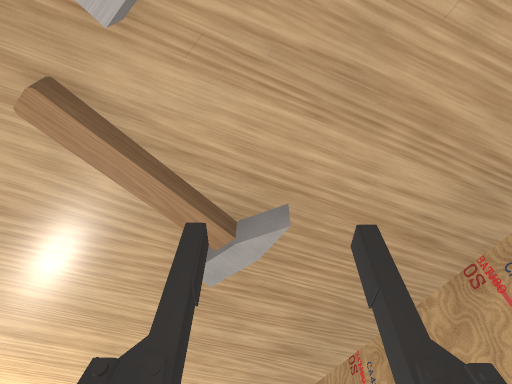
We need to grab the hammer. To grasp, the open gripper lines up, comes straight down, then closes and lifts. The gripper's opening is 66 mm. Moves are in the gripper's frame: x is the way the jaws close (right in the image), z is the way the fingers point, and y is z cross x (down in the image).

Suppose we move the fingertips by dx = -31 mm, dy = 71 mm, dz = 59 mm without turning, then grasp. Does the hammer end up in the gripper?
Yes.

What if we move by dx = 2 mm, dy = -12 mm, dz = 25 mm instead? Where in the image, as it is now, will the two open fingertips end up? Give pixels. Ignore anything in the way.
[216, 179] and [350, 181]

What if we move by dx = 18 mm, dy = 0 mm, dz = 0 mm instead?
[246, 234] and [392, 236]

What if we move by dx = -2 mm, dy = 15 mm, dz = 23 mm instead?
[212, 222] and [334, 223]

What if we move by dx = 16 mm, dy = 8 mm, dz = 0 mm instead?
[244, 245] and [385, 247]

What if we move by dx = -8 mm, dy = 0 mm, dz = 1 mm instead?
[191, 232] and [336, 234]

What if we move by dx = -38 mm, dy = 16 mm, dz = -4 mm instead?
[130, 262] and [268, 263]

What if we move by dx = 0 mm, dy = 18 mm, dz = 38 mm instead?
[219, 209] and [332, 210]
